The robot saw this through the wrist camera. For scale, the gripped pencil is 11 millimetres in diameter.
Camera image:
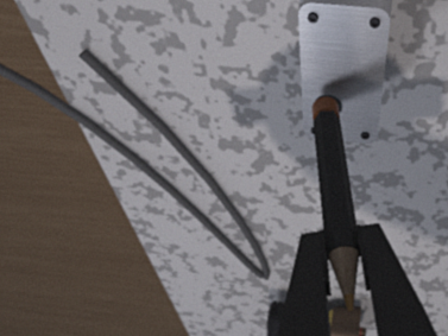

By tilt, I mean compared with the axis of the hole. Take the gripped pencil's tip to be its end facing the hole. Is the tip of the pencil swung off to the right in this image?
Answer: No.

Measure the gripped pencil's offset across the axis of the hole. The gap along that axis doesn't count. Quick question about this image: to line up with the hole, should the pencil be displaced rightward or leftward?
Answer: It should be displaced rightward.

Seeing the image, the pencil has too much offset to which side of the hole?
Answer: The left

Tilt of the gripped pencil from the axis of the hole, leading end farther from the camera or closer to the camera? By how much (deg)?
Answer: farther, 5.8°

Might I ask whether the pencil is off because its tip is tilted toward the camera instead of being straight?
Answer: No

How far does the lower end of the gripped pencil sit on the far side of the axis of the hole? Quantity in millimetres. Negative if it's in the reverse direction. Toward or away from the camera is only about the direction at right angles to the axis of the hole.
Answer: -5.1

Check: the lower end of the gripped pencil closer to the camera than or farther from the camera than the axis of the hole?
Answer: closer

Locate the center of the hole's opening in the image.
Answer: (328, 106)

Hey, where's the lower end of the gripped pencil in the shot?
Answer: (324, 106)

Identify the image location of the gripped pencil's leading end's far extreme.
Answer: (323, 115)

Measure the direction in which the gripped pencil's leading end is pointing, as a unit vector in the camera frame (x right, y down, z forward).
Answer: [-0.08, -0.70, 0.70]

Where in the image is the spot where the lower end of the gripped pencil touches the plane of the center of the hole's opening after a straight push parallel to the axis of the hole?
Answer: (327, 96)

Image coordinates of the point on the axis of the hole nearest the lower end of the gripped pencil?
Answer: (326, 116)
